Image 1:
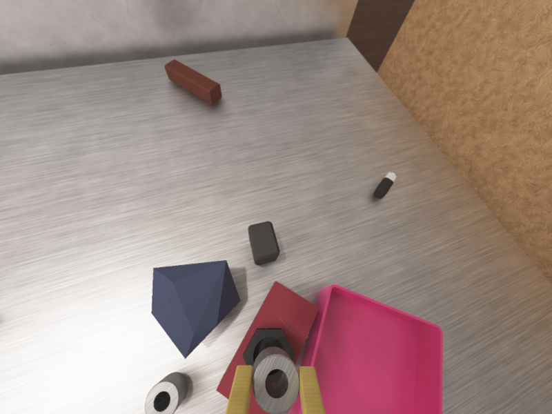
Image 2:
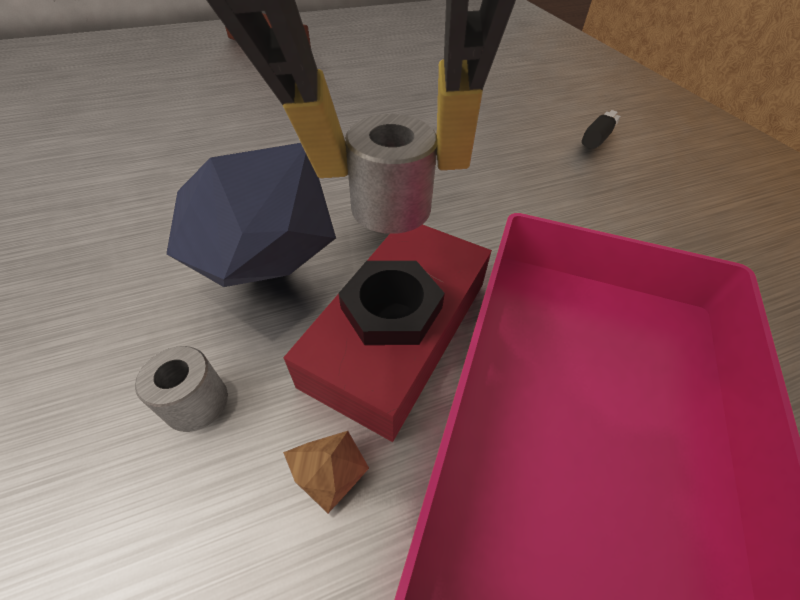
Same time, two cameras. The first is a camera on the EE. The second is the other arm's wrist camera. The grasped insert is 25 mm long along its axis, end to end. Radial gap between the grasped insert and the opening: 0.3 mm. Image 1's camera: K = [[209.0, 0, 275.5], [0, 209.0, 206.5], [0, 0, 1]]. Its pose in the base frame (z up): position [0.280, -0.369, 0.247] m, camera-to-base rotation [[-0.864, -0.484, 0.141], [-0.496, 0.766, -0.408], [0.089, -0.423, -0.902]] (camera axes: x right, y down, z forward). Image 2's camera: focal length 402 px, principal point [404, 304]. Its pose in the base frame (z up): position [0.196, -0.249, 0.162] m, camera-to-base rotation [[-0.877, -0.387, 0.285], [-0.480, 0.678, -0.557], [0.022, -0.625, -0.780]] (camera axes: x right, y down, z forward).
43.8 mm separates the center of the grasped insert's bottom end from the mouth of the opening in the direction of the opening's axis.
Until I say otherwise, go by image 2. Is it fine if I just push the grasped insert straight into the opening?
Yes. It's lined up and straight, so slide it straight in.
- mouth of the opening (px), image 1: [269, 355]
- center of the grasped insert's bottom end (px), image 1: [272, 370]
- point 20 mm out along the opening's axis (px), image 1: [270, 361]
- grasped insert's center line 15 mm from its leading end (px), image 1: [275, 377]
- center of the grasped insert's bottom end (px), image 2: [391, 207]
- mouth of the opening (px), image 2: [391, 293]
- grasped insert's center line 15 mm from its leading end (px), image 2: [391, 166]
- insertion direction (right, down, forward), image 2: [-0.02, 0.62, 0.78]
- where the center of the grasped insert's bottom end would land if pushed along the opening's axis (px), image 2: [391, 293]
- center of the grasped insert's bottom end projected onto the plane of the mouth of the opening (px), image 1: [268, 355]
